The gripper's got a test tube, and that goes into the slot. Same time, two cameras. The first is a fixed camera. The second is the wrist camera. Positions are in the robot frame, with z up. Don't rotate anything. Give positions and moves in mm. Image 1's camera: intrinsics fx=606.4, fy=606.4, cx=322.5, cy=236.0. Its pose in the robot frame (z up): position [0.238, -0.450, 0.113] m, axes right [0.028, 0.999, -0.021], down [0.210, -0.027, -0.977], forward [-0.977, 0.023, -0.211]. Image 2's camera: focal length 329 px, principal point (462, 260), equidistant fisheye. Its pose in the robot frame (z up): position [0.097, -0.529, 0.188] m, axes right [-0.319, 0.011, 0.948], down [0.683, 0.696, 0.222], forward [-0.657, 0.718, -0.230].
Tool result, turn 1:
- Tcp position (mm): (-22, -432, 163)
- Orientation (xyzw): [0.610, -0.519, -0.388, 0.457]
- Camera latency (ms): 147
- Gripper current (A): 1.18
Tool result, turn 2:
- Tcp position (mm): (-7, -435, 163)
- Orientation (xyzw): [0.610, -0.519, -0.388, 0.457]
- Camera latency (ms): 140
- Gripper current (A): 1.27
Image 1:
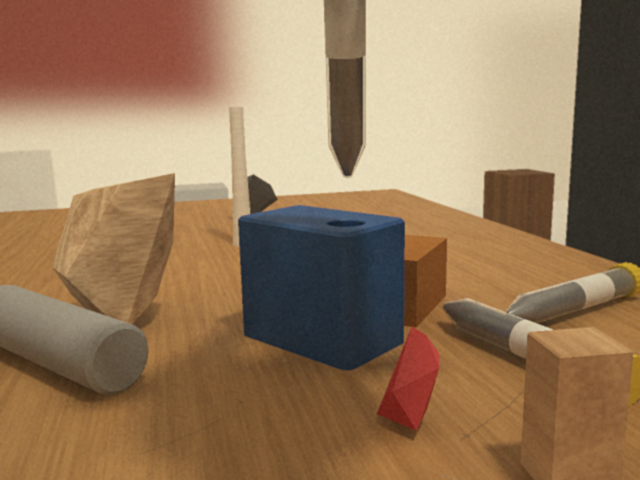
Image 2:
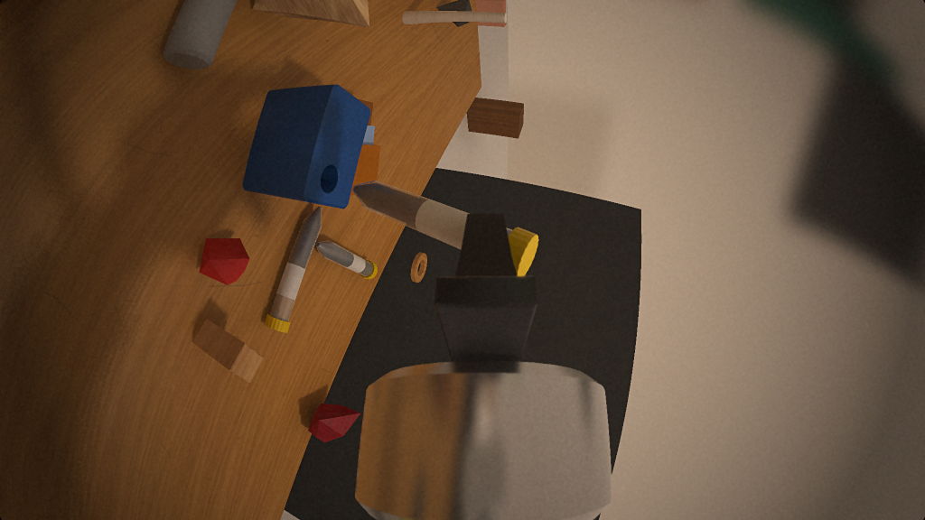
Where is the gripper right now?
(-7, -435, 163)
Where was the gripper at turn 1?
(-22, -432, 163)
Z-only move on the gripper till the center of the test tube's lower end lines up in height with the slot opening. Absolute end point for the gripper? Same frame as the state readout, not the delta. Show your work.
Now at (-7, -435, 163)
Move by (0, 0, -21)
x: -7 + 0 = -7
y: -435 + 0 = -435
z: 163 - 21 = 142
=> (-7, -435, 142)
